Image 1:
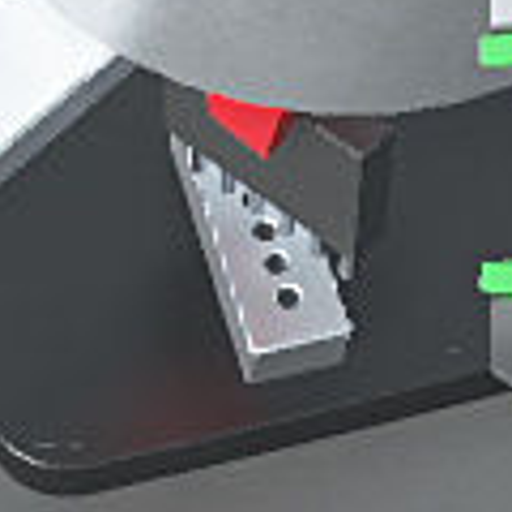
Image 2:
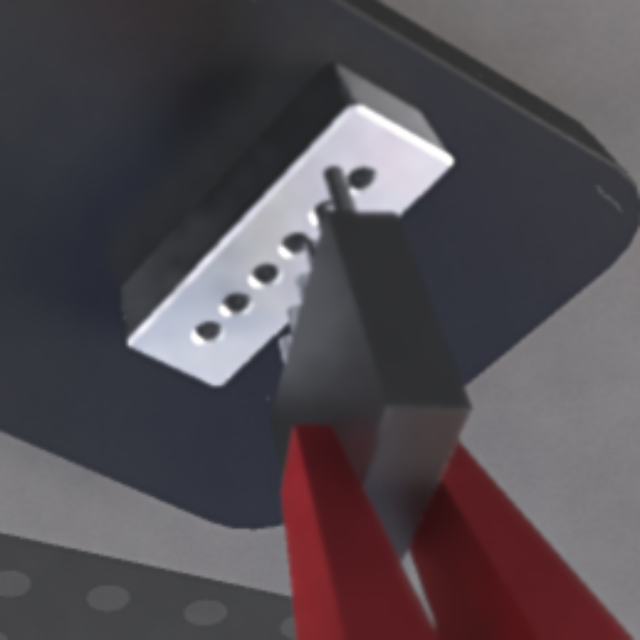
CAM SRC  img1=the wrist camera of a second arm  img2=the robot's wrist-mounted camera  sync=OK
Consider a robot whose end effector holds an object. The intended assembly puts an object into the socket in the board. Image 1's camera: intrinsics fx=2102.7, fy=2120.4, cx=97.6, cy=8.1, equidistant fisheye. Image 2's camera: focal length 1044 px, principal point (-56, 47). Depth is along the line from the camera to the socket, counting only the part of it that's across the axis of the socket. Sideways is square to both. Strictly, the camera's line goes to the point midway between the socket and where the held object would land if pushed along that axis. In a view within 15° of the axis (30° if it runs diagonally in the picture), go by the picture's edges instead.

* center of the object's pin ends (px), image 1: (272, 219)
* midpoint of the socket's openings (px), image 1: (259, 213)
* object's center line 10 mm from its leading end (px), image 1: (273, 170)
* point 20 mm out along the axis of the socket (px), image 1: (270, 128)
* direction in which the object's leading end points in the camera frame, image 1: [0.05, 0.68, 0.73]
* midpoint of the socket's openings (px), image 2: (281, 260)
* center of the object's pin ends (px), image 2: (309, 262)
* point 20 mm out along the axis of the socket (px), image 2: (335, 407)
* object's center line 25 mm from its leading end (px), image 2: (372, 487)
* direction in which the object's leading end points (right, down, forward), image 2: [0.07, -0.59, 0.80]
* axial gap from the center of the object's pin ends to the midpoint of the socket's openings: 3.9 mm
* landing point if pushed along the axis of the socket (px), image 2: (299, 238)
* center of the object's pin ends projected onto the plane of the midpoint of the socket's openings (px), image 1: (269, 235)

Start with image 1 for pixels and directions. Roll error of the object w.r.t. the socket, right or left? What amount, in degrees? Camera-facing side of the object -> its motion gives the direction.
right, 32°

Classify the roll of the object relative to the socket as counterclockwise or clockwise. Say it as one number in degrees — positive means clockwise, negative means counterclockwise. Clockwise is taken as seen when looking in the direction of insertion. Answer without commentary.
-32

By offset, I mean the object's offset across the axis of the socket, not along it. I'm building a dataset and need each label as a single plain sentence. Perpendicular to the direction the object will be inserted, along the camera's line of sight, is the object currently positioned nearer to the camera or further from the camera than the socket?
It is positioned nearer to the camera.

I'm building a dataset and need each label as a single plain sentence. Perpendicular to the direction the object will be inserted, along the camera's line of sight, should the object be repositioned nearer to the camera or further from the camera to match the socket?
It should be repositioned further from the camera.

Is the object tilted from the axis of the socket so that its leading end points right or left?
right

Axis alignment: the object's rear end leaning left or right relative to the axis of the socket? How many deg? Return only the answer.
left, 4°

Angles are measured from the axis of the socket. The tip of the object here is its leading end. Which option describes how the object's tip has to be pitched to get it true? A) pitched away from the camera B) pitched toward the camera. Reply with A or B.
A

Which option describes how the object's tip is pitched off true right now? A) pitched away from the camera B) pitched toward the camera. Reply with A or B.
B

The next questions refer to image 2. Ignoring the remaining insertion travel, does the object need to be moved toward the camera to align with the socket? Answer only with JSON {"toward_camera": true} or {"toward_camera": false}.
{"toward_camera": false}
